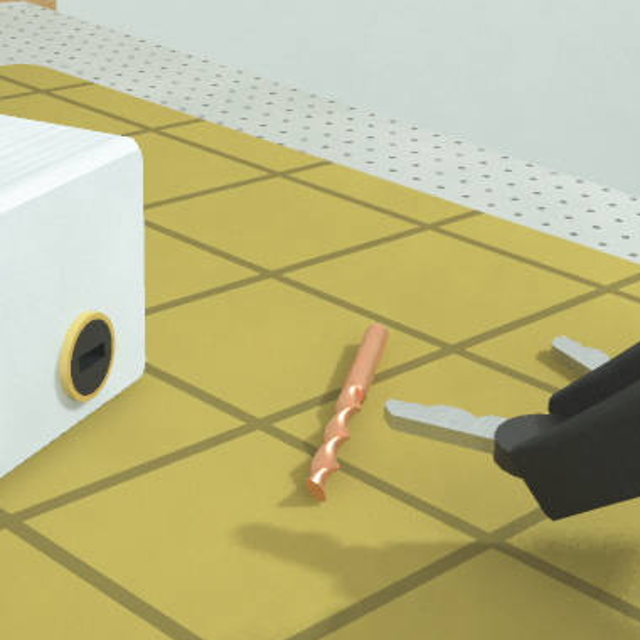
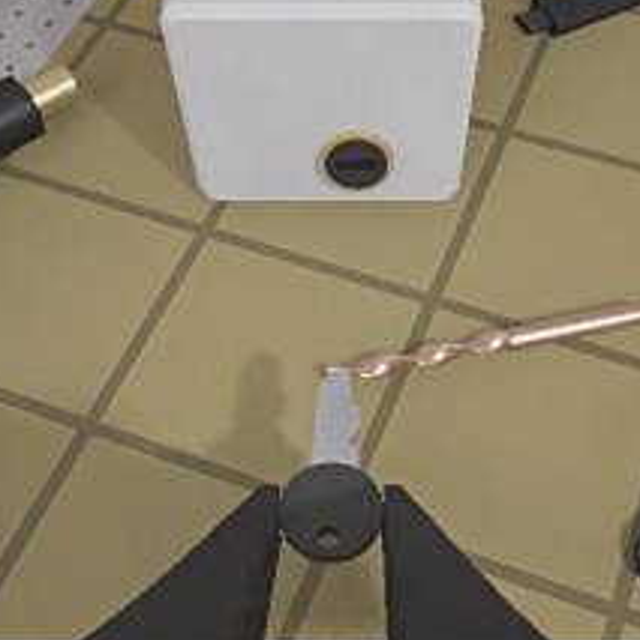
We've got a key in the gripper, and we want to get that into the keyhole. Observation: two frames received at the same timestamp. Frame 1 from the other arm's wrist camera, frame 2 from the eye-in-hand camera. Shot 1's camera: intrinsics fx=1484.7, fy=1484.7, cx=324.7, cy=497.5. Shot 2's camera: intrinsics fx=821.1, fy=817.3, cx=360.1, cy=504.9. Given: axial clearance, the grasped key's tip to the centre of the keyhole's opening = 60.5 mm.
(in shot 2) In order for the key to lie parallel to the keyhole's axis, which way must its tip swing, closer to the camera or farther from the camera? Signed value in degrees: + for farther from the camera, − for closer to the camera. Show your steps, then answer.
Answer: Tip at [344, 375]
30 mm back along its center line: [331, 513]
If it were straight, that would be at [342, 515]
The difference has a component of 1.6 px closer to the camera
At about 2.2 px/mm, that's 1.6 / 2.2 = 0.7 mm
Its tail end leans asin(0.7 / 30) = 1° that way, so its tip points farther from the camera
Answer: -1
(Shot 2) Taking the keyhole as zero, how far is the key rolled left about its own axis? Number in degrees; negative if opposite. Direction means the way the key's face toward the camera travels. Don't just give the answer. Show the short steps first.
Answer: Across its tip, its midline runs from [337, 374] to [350, 375]
Matched to the keyhole, that would run from [337, 374] to [350, 375]
So it's rolled about 0°
Answer: 0
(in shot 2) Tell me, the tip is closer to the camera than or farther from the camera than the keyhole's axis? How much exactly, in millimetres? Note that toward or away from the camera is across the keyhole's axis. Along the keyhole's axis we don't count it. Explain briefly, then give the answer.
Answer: Shot 2: tip at [344, 375], keyhole at [356, 165]
Shot 1: tip at [387, 408], keyhole at [91, 357]
Let g be the gap along the axis, d the offset away from shot 2's camera, and s the offset to the right in shot 2
s ≈ -2.3 mm
In shot 2 it looks 38.2 mm out along the axis: 0.69 g + 0.73 d + 0.01 s = 38.2
In shot 1 it looks -3.0 mm across the axis (down is positive): 0.89 d - 0.45 s = -3.0
Solving: g = 60.2 mm, d = -4.5 mm
Answer: 4.5 mm closer
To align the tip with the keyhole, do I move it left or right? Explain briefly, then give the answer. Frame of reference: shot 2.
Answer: Tip at [344, 375], keyhole at [356, 165]
Gap along the axis ≈ 60.5 mm
Pushed straight in, it lands at [346, 149]
Its miss has a component of 10.2 px left
Scale that way ≈ 4.38 px/mm
Offset = 10.2 / 4.38 = 2.3 mm
Answer: Right
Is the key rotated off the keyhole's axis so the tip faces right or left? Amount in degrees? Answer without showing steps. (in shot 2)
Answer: 4 degrees right
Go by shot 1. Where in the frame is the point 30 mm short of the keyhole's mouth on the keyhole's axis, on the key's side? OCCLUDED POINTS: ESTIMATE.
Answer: [234, 390]
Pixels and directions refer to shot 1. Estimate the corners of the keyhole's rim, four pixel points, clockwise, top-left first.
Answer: [78, 358], [104, 341], [104, 356], [78, 373]
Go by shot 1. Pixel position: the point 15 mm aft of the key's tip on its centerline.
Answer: [467, 428]
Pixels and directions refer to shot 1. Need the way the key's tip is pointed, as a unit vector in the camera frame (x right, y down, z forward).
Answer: [-0.88, -0.24, 0.40]
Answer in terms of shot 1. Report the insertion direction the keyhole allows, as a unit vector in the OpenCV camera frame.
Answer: [-0.91, -0.23, 0.33]
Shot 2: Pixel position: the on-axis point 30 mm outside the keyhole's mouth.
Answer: [356, 267]
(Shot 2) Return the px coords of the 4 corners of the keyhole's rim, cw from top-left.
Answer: [336, 159], [376, 159], [376, 170], [336, 170]
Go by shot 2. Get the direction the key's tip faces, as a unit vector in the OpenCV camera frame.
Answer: [0.07, -0.90, 0.43]
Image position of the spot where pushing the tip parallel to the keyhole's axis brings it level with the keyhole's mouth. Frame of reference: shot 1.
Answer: [84, 339]
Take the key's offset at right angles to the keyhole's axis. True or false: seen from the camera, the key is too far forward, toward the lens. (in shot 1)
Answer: True
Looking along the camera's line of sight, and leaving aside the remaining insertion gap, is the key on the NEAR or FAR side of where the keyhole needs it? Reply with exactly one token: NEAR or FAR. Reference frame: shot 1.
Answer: NEAR
